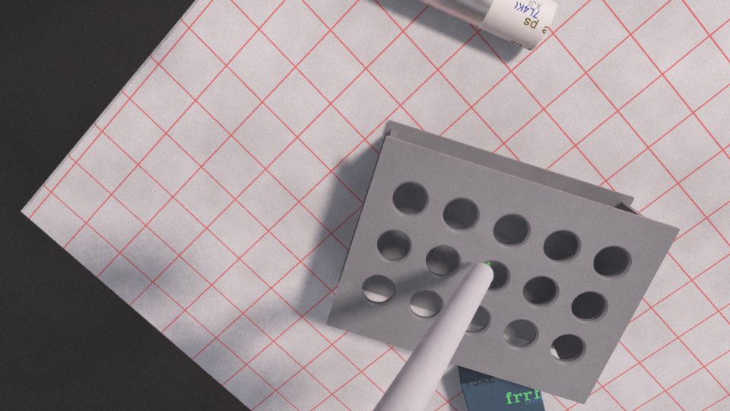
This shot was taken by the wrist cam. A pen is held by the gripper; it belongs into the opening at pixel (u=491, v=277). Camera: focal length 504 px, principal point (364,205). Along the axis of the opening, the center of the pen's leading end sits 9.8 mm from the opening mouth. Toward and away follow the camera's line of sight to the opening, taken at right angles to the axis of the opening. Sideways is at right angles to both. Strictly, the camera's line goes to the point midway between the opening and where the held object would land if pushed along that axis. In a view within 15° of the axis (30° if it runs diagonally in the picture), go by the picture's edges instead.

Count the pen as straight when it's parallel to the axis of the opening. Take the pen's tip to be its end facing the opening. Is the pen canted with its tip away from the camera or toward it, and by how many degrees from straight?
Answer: Tip away from the camera, 12°
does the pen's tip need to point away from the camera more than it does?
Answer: no
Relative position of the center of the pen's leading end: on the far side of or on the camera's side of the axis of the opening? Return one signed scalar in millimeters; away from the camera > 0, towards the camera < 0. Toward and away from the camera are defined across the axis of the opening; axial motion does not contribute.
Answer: -11
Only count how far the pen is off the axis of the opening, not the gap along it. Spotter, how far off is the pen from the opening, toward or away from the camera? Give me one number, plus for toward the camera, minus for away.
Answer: +11 mm
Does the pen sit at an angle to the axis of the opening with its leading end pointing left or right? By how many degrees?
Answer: Right, 15°
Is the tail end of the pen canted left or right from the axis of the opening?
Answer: Left
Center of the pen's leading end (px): (488,262)
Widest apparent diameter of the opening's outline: 34 px
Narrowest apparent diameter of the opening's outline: 30 px
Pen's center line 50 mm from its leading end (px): (458,311)
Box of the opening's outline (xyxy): [474, 262, 508, 292]
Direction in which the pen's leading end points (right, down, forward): [0.40, -0.19, 0.90]
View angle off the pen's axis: 20°
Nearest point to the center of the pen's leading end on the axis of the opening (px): (495,288)
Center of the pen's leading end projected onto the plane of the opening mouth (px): (484,252)
